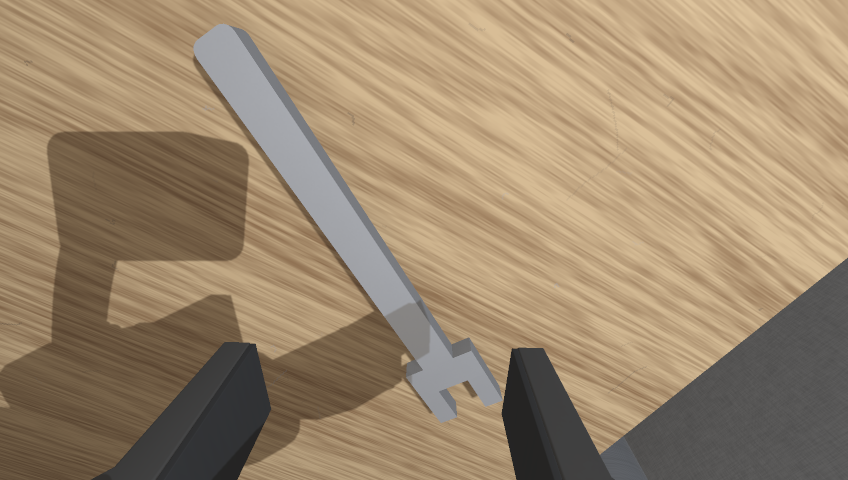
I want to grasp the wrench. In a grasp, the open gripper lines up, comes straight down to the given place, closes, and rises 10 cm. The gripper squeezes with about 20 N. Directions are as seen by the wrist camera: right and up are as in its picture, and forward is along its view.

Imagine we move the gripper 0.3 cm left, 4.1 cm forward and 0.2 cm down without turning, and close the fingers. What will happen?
The fingers miss it, and close on air.

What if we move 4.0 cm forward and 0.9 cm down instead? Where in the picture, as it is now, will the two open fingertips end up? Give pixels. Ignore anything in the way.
[313, 359] and [481, 362]
